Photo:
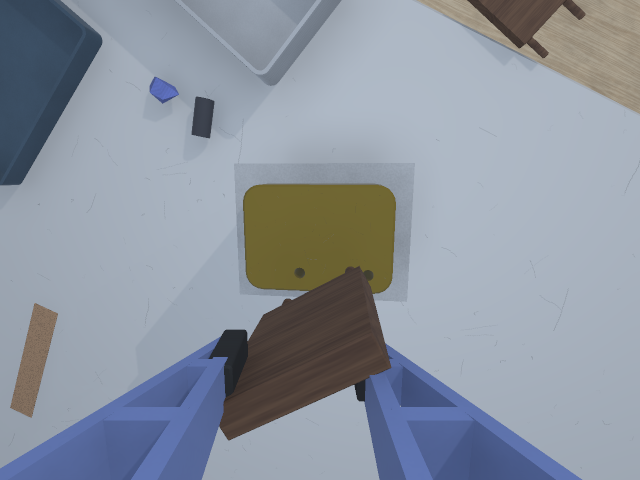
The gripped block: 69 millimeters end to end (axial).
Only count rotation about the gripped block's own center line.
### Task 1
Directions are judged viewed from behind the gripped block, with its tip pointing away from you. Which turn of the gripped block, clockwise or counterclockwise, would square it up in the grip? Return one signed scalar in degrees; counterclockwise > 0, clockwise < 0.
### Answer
-29

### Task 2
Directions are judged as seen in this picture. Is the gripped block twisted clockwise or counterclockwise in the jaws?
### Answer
Counterclockwise

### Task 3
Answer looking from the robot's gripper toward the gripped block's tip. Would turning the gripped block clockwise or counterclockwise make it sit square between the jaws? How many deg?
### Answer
Clockwise, 29°

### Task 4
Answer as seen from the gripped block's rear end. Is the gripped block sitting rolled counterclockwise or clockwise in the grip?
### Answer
Counterclockwise
